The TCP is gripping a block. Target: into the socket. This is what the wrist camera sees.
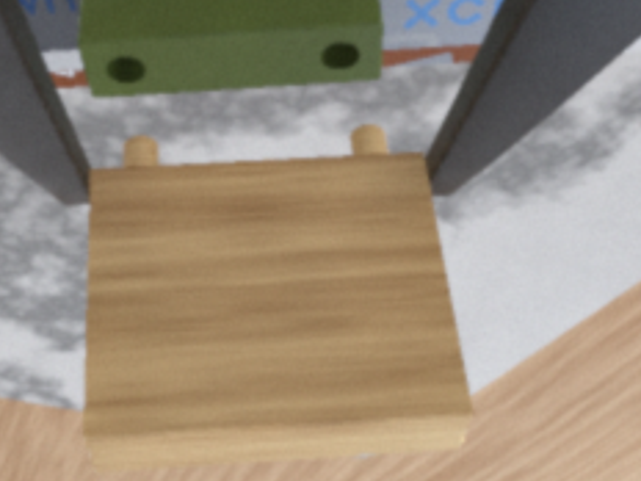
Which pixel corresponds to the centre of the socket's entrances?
(233, 63)
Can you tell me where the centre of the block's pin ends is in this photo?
(254, 138)
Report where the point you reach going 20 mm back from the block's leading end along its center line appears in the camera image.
(263, 249)
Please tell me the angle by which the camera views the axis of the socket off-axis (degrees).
47
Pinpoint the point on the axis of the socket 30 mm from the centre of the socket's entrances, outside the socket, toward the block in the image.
(237, 218)
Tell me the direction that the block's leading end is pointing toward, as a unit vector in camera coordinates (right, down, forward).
[-0.07, -0.82, 0.57]
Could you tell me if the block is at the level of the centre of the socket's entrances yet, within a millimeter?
No
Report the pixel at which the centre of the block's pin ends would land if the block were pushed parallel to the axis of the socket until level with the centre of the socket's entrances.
(251, 62)
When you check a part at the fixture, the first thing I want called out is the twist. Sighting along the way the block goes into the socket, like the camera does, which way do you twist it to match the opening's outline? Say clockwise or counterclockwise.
counterclockwise
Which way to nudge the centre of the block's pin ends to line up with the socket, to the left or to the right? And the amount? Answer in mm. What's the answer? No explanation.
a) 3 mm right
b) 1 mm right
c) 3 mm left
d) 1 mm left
c
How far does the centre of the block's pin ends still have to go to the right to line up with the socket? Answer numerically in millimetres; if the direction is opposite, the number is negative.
-3
